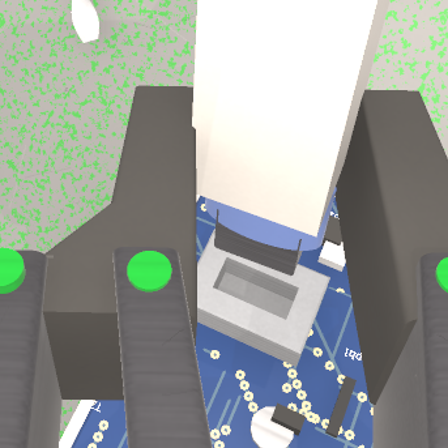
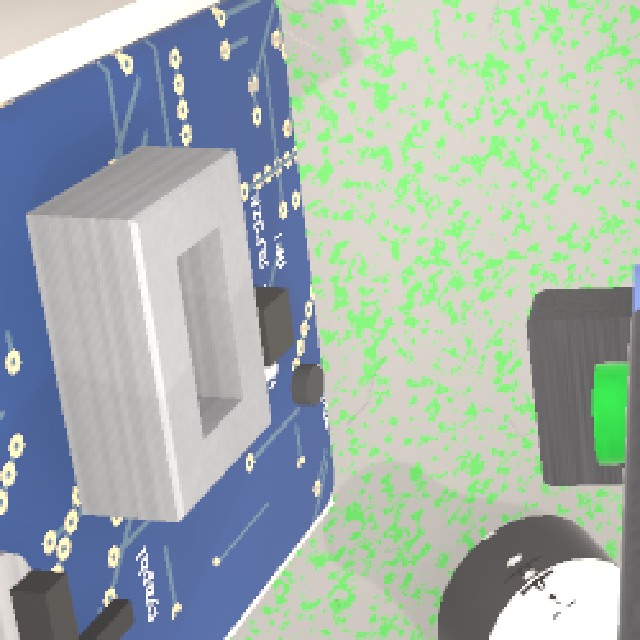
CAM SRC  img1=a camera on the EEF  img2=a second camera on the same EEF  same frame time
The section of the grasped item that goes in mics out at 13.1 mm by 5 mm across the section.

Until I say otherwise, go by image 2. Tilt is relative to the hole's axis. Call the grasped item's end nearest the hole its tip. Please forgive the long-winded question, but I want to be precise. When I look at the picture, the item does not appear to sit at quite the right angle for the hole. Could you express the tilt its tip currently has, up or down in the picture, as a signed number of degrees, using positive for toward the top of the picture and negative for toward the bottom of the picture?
-6°

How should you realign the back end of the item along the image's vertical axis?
Tilt it down

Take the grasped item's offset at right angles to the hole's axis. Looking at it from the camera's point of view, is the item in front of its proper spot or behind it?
front

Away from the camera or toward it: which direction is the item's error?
Toward the camera.

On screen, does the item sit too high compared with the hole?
No

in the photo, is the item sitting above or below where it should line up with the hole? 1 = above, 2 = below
2

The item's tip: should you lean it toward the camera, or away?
away

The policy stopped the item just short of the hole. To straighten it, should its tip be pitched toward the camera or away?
Its tip should be pitched away from the camera.

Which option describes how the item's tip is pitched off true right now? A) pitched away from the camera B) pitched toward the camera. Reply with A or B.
B
